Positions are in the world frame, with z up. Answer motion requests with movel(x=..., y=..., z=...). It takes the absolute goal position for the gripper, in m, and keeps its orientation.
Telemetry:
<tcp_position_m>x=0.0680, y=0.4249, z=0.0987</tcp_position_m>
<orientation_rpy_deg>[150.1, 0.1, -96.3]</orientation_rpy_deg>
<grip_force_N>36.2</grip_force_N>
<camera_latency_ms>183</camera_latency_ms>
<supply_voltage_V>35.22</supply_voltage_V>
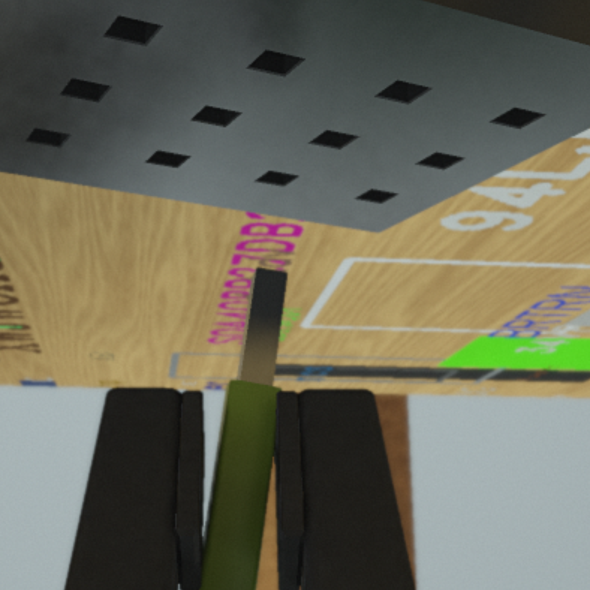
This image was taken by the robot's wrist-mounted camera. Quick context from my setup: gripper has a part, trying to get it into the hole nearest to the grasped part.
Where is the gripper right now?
x=0.0680, y=0.4249, z=0.0987

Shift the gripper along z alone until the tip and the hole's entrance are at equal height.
movel(x=0.0680, y=0.4249, z=0.0852)

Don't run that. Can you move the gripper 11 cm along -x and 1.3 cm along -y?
movel(x=-0.0420, y=0.4119, z=0.0987)
